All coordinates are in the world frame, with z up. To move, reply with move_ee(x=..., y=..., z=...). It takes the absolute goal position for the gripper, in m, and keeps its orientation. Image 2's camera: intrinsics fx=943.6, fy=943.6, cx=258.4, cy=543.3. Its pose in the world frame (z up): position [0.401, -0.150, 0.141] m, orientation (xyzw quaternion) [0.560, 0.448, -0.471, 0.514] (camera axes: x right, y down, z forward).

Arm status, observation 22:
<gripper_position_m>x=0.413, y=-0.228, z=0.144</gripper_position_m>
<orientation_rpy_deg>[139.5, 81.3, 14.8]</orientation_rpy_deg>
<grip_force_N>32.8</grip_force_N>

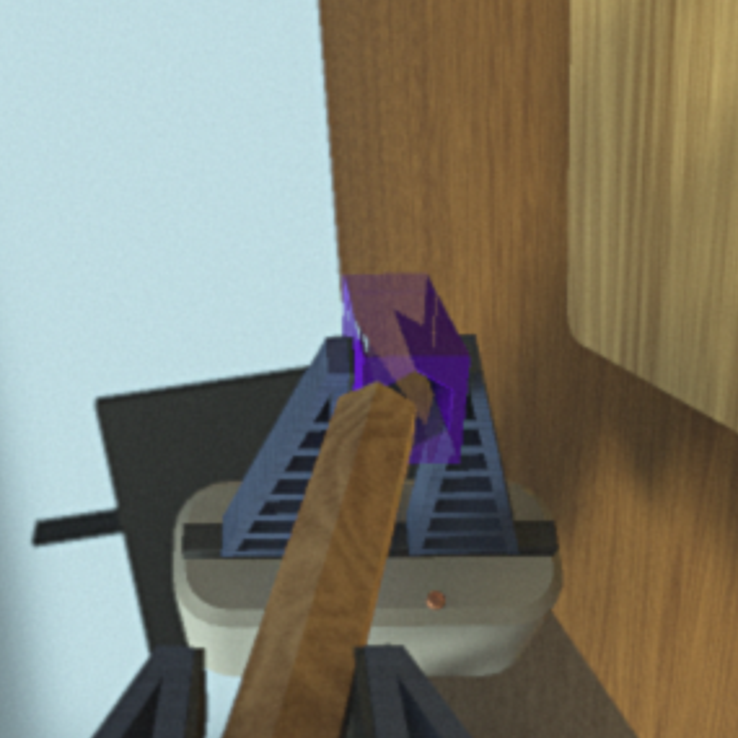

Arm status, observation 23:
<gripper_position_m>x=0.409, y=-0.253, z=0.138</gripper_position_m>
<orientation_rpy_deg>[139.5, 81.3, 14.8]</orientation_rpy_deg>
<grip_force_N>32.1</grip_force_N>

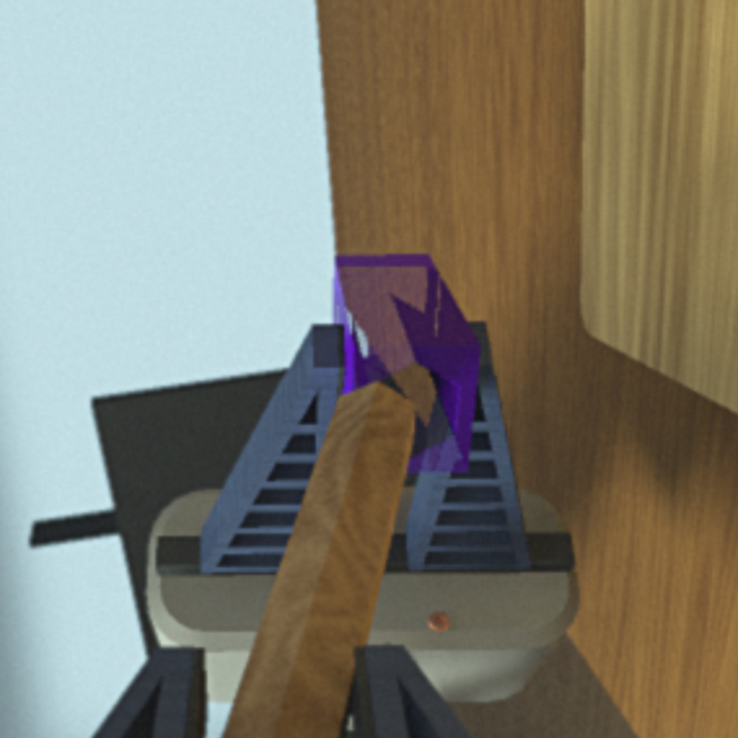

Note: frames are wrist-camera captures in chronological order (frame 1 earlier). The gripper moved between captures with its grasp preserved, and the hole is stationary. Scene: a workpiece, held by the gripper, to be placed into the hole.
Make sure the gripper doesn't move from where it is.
move_ee(x=0.409, y=-0.253, z=0.138)
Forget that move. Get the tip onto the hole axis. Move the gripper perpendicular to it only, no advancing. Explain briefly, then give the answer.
Now at x=0.409, y=-0.253, z=0.138
Move by x=0.001, y=0.000, z=-0.006
x: 0.409 + 0.001 = 0.410
y: -0.253 + 0.000 = -0.253
z: 0.138 - 0.006 = 0.132
=> move_ee(x=0.410, y=-0.253, z=0.132)
